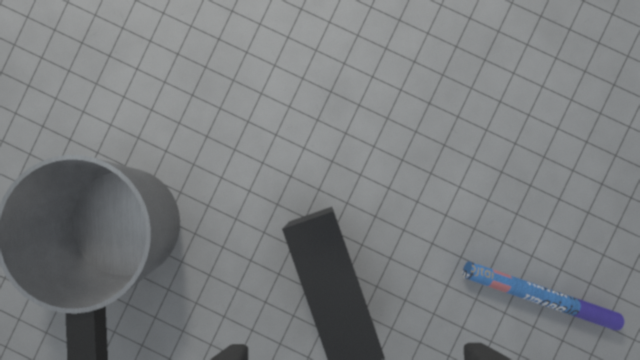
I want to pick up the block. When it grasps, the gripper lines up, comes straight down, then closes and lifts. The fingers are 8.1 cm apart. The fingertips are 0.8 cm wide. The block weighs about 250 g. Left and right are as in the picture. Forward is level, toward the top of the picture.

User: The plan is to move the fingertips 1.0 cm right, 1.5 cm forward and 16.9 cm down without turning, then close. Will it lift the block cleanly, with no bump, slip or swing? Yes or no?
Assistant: No

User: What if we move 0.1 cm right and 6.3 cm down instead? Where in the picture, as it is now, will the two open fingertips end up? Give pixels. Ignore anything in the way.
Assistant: (275, 297) and (420, 296)

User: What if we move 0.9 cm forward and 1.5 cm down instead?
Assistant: (256, 315) and (449, 314)
